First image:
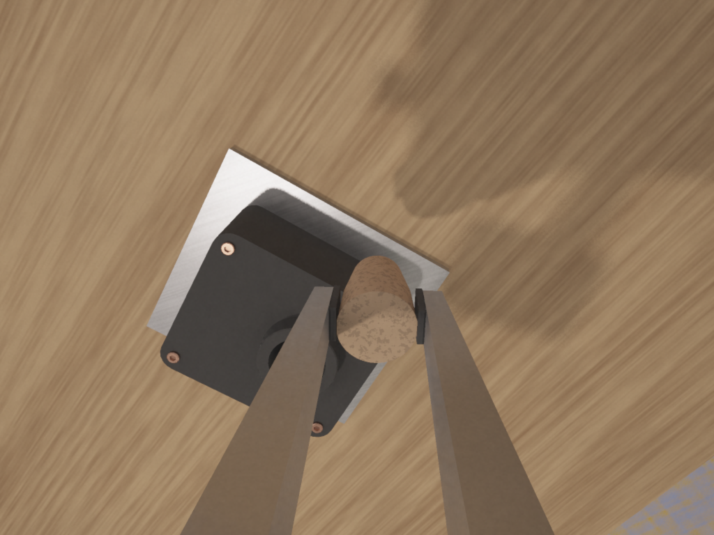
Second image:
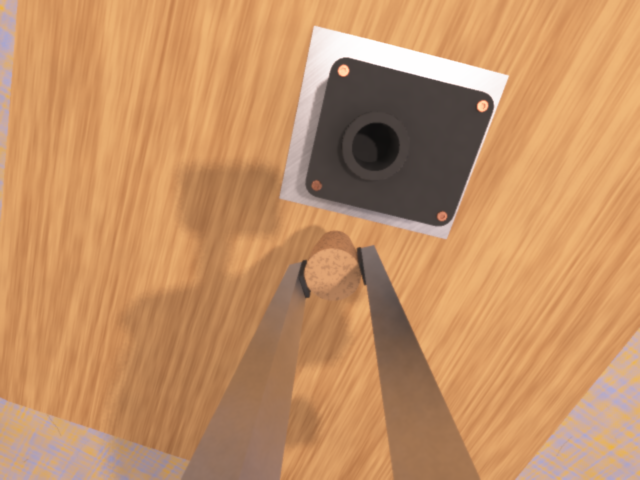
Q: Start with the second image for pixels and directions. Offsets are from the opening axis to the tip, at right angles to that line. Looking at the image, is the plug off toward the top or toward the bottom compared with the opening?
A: It's off toward the bottom of the image.

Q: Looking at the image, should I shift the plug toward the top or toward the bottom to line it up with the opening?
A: Shift it toward the top of the image.

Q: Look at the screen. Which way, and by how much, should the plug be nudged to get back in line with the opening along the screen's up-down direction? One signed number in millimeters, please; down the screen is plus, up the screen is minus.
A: -41.6 mm

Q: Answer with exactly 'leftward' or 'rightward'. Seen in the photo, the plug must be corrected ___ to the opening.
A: rightward

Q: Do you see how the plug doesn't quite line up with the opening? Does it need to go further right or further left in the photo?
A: It needs to go further right.
